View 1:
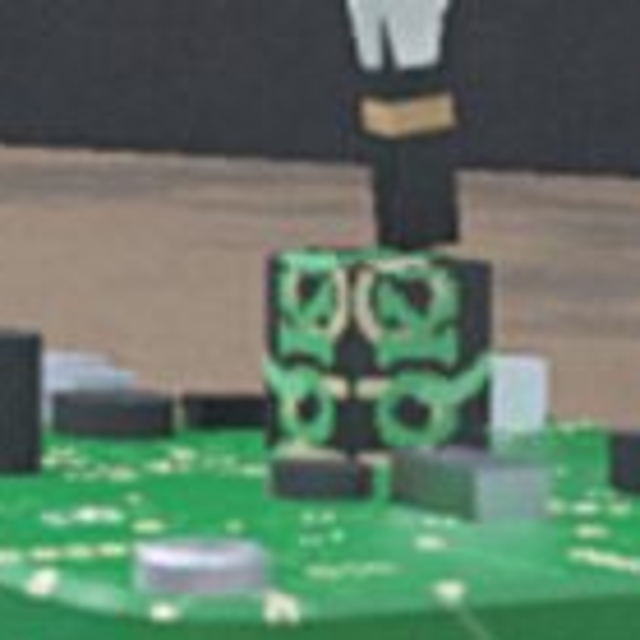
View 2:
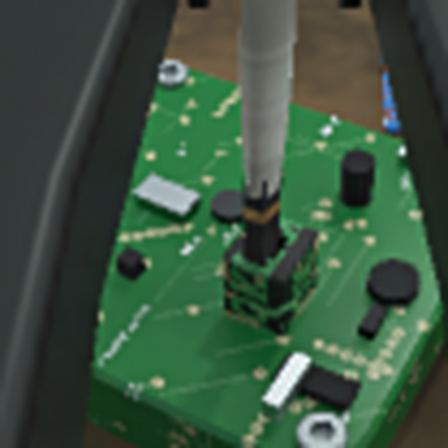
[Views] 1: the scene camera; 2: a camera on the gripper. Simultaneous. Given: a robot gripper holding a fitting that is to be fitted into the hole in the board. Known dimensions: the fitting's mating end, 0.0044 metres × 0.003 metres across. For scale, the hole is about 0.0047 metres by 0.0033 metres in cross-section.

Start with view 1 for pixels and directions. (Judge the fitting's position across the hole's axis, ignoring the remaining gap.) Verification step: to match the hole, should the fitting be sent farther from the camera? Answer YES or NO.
NO
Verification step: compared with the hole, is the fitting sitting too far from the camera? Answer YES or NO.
YES
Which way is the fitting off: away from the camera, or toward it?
away
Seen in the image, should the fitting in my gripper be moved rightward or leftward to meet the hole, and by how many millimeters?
Leftward, 2.4 mm
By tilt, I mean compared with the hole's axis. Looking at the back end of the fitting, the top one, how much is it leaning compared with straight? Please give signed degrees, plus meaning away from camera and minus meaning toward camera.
-7°
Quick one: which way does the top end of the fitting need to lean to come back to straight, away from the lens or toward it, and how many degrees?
Away from the lens, 7°
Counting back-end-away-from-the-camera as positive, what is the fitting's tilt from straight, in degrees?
-7 degrees
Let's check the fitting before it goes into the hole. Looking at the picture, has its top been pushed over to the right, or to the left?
Left
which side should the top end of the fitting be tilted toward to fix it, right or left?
right
